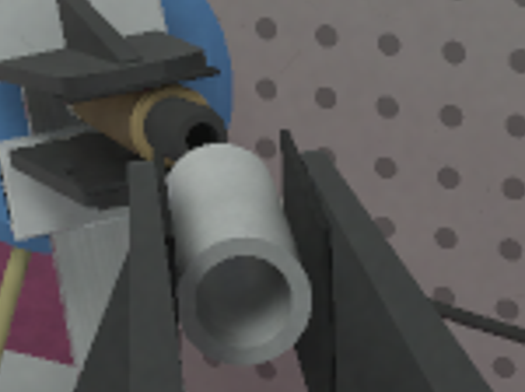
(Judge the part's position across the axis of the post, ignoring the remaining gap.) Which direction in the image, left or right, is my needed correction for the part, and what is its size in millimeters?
Right, 2.6 mm
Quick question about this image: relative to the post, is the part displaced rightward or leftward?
It's displaced leftward.
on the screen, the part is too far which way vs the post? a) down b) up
a
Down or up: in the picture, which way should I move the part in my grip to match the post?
up
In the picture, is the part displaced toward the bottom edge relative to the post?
Yes
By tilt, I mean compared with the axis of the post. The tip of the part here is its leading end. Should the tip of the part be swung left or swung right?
It should be swung left.
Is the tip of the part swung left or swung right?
It's swung right.
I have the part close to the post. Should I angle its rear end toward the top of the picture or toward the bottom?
Top
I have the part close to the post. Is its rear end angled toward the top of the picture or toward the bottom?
Bottom
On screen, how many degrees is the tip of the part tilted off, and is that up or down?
11°, up
